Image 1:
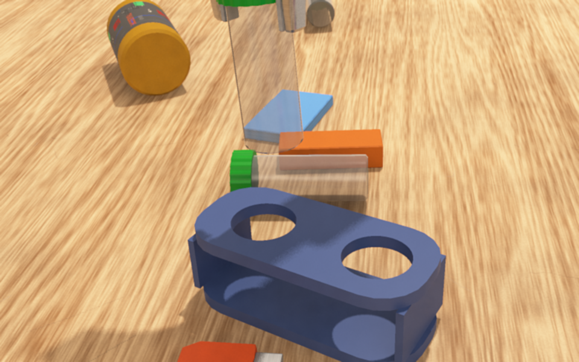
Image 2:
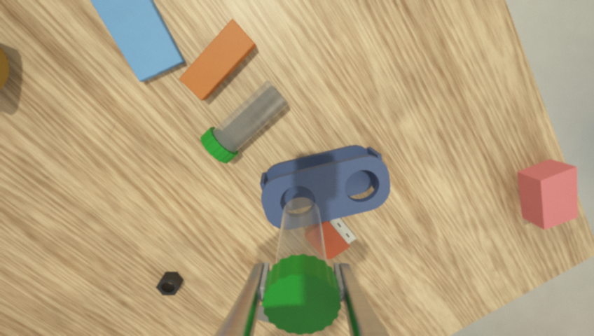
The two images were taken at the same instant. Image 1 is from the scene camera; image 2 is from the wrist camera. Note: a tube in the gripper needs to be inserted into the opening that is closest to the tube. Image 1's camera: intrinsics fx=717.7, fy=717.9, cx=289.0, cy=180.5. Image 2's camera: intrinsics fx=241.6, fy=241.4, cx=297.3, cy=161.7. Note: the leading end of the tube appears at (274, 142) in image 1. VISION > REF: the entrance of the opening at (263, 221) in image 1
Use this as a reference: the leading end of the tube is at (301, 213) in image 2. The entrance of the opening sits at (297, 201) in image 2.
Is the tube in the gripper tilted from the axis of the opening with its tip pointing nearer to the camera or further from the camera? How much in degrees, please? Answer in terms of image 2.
further, 1°

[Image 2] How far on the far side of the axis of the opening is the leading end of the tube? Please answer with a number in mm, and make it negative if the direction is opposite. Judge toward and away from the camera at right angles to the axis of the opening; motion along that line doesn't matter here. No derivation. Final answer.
-8.7

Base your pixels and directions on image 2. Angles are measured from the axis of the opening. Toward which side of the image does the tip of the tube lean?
Right
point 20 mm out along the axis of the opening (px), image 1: (259, 178)
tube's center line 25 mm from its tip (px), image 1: (266, 80)
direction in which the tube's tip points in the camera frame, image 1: [0.10, 0.89, 0.45]
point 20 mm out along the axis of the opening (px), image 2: (299, 215)
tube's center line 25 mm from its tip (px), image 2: (301, 237)
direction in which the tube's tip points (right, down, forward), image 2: [0.01, -0.30, 0.95]
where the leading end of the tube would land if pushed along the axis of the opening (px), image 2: (297, 191)
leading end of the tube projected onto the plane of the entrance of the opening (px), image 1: (279, 211)

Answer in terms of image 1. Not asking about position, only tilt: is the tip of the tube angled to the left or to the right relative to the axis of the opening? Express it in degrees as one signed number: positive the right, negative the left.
3
